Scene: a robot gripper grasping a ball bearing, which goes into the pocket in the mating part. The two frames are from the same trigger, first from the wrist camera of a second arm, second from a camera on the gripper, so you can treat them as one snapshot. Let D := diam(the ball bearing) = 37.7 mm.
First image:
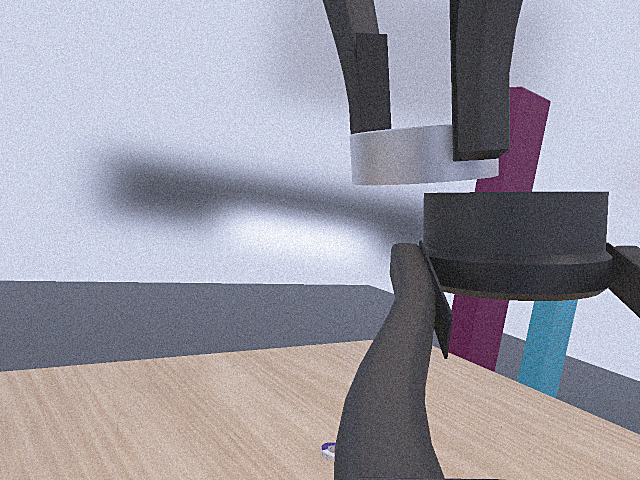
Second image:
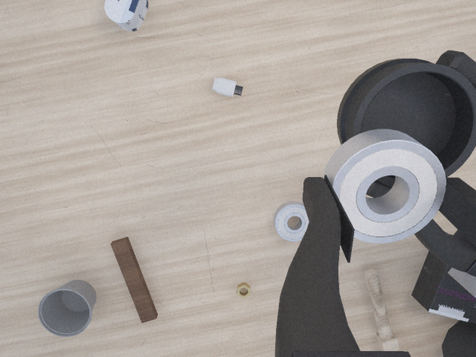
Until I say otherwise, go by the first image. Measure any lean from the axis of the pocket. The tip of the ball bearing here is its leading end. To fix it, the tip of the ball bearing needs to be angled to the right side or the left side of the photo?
It needs to be angled to the left side.
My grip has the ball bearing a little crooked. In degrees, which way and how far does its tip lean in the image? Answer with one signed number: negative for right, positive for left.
-2°
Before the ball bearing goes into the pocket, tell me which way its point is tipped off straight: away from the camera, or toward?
Away
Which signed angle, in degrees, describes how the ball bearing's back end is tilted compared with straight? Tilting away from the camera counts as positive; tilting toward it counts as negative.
-5°
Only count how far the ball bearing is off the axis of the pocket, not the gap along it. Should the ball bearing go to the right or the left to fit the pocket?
It should go to the right.
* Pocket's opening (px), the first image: [510, 192]
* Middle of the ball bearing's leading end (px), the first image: [423, 179]
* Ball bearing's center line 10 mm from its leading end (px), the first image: [421, 140]
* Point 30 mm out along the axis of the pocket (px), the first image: [514, 72]
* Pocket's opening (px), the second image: [417, 129]
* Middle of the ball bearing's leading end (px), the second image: [375, 180]
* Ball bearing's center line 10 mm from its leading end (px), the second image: [384, 191]
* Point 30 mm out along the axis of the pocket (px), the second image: [460, 149]
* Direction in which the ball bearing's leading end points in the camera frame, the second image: [0.00, -0.41, 0.91]
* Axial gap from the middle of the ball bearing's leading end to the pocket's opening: 3.7 mm
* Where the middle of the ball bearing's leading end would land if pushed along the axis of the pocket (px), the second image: [372, 176]
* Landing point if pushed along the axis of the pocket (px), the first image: [423, 193]
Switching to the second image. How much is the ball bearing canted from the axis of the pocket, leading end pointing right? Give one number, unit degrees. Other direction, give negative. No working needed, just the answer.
-2
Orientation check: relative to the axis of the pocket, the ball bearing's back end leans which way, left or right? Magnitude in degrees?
Right, 2 degrees
